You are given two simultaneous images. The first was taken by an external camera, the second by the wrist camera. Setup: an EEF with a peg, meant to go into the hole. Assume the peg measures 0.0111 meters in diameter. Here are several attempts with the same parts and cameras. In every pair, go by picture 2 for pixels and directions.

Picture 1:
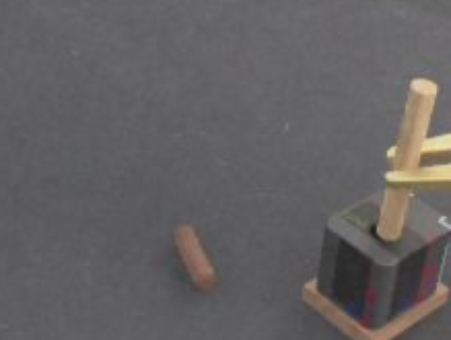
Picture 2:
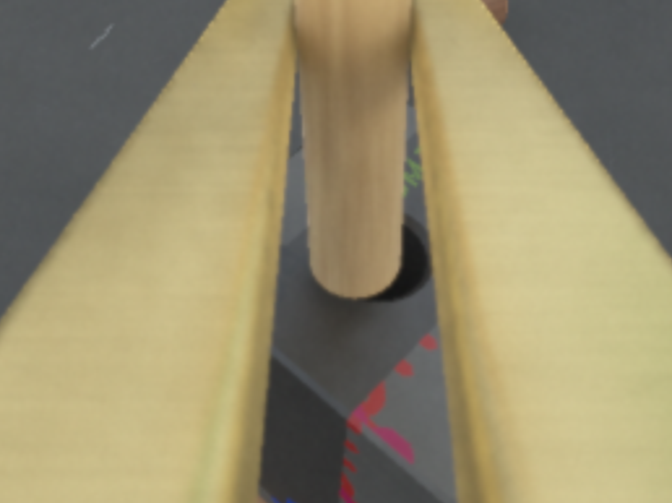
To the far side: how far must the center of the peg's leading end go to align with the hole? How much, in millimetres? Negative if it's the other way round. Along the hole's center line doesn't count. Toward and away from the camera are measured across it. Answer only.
2.5
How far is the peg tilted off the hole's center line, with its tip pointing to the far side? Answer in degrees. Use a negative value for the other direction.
2
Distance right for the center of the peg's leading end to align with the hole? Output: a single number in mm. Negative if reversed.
2.8
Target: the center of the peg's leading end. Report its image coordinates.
(355, 257)
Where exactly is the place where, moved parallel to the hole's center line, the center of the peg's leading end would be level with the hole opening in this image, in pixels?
(354, 266)
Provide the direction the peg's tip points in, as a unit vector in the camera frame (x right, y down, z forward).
[0.01, 0.73, 0.69]

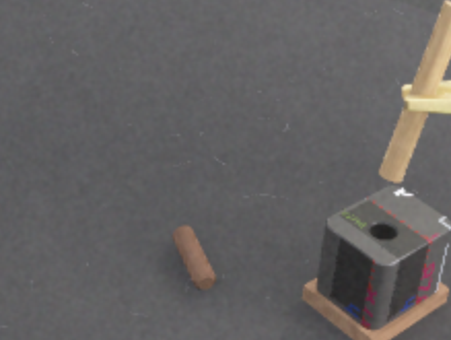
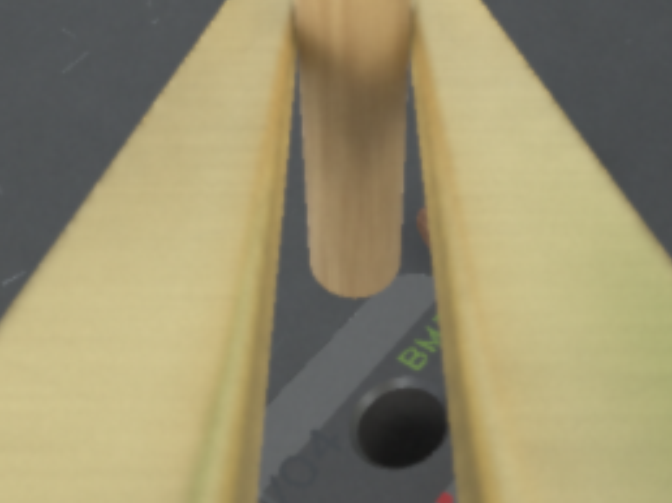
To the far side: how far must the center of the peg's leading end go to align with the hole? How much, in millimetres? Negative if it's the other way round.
-0.8
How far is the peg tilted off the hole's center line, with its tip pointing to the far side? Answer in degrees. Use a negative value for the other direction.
15
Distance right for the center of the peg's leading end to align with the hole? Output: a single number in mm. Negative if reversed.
-1.9
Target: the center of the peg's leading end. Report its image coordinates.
(355, 257)
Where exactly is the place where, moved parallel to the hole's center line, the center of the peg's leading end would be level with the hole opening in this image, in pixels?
(411, 411)
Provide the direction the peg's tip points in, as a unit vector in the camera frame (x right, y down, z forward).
[0.01, 0.73, 0.69]
